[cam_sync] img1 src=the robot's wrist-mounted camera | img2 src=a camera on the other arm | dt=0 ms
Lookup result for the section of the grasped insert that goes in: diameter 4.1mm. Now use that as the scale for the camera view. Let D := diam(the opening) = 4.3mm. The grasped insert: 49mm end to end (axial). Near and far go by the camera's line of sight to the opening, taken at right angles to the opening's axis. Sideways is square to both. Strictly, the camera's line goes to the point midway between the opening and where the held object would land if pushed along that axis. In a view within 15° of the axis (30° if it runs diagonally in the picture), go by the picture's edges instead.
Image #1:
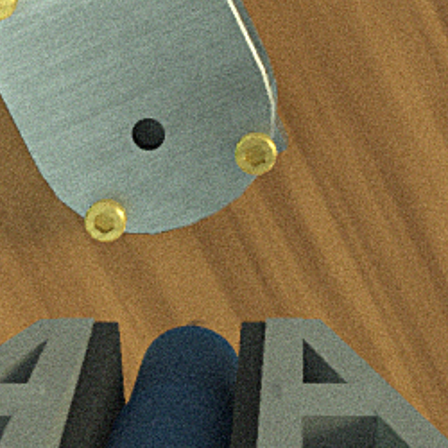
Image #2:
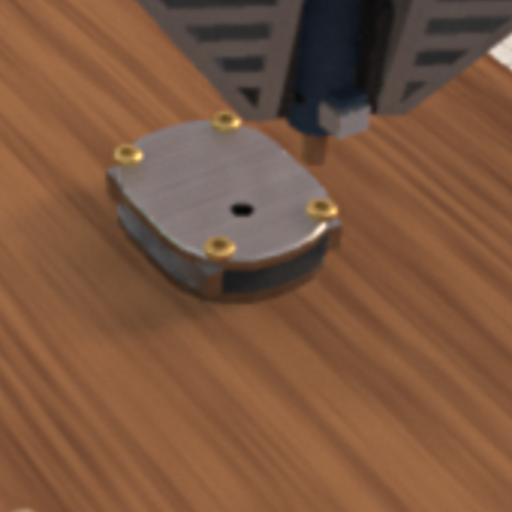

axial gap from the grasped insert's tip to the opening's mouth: 22.1 mm
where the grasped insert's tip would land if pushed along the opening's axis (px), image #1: (218, 254)
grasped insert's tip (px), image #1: (199, 337)
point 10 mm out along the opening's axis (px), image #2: (243, 164)
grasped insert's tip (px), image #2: (314, 159)
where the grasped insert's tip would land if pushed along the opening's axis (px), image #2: (306, 263)
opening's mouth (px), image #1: (148, 134)
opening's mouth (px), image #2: (242, 209)
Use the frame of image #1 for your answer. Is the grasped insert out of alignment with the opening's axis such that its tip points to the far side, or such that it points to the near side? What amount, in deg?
1° to the far side
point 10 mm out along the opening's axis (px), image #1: (134, 158)
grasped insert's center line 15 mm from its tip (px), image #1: (182, 412)
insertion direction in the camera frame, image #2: [-0.01, 0.75, 0.67]
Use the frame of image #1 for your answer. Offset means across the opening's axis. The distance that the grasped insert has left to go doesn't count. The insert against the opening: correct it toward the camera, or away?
toward the camera
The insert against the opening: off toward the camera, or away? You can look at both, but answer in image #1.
away
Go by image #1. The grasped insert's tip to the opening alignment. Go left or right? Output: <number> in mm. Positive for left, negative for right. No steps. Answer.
14.0
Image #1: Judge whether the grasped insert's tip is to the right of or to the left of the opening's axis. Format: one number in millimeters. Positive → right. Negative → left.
14.0
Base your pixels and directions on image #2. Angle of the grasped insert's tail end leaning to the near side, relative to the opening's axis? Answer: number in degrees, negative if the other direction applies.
-1
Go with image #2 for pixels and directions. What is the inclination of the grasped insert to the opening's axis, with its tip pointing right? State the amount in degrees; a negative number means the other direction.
0
